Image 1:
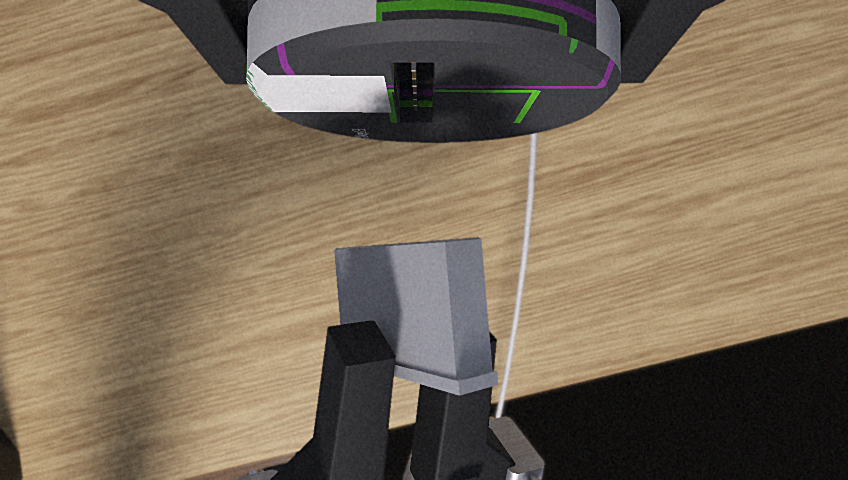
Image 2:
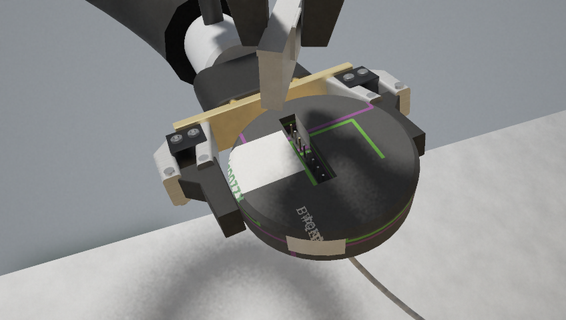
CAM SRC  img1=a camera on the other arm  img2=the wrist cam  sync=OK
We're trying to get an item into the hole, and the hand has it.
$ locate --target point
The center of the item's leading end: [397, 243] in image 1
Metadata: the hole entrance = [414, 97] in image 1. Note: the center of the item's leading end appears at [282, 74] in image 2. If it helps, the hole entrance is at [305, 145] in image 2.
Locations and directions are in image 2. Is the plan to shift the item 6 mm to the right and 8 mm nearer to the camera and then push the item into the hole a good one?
No. Swing the item's tail end 6 degrees to the left, pivoting on its leading end. Roll it 34 degrees anticlockwise, as seen from its tail end. Then make that move, and slide it straight in.

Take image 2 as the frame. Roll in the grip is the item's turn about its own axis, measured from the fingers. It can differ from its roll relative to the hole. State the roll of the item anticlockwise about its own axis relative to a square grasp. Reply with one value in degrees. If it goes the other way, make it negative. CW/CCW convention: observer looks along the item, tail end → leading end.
-11

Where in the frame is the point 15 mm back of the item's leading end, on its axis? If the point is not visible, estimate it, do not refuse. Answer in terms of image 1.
[405, 330]

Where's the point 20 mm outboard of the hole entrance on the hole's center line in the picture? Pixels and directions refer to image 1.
[413, 202]

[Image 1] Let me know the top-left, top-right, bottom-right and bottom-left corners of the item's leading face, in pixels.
[333, 248], [364, 245], [481, 236], [444, 239]

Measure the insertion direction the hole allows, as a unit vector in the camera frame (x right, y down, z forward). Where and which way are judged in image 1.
[0.01, -1.00, 0.05]

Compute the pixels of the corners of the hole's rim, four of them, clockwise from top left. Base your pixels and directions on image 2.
[278, 119], [294, 113], [337, 176], [318, 183]

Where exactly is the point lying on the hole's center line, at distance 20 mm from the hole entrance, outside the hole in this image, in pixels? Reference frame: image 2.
[302, 106]

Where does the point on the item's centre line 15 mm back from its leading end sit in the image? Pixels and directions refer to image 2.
[283, 35]

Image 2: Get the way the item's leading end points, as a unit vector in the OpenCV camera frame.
[0.00, 0.64, 0.77]

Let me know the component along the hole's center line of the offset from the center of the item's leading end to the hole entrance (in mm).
28

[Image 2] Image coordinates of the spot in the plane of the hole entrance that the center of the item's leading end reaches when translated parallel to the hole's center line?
[289, 132]

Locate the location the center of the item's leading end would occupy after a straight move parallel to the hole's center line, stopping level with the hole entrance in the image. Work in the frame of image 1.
[398, 81]

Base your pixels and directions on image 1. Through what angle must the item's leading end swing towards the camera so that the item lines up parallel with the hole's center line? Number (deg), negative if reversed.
-3

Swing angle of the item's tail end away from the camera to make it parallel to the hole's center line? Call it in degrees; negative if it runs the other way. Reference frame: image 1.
-3
